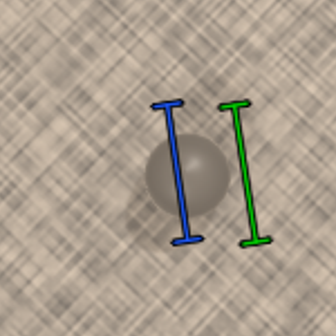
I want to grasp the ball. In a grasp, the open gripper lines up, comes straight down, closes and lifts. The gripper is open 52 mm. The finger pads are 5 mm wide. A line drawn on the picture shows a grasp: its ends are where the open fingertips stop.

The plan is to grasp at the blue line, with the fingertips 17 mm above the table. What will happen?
It's held firmly, and lifts cleanly.
